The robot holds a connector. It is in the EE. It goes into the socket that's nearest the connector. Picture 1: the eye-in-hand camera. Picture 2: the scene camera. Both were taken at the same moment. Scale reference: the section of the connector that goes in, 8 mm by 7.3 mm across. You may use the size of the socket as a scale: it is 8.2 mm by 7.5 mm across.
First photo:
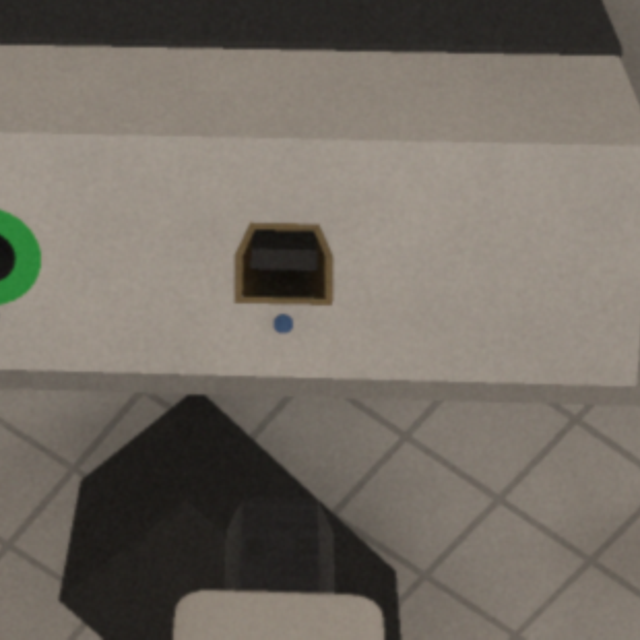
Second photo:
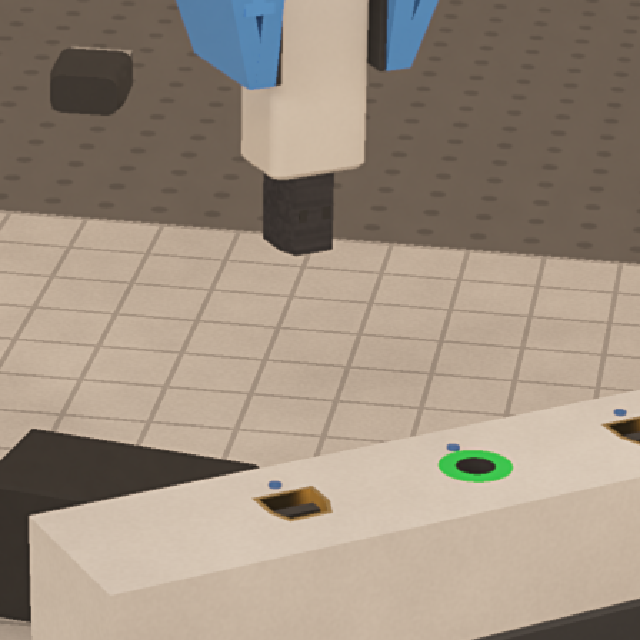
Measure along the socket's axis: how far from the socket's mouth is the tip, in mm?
39.4 mm
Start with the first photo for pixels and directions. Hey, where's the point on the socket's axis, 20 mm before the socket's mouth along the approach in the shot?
[282, 386]
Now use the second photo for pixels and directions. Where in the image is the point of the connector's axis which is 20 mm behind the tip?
[303, 104]
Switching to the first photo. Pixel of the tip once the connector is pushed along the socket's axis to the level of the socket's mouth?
[284, 263]
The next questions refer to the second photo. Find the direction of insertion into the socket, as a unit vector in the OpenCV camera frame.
[-0.07, 0.89, 0.45]
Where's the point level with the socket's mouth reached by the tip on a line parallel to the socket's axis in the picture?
[296, 504]
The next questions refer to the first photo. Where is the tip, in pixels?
[279, 536]
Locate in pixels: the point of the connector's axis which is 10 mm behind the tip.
[278, 631]
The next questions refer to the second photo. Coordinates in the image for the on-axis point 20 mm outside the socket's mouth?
[299, 374]
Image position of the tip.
[301, 244]
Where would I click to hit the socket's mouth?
[296, 504]
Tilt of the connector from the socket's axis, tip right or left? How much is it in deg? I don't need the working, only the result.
0°
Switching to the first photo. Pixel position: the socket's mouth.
[284, 263]
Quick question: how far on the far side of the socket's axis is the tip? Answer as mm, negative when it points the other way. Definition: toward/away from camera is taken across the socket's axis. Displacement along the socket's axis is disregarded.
-0.1
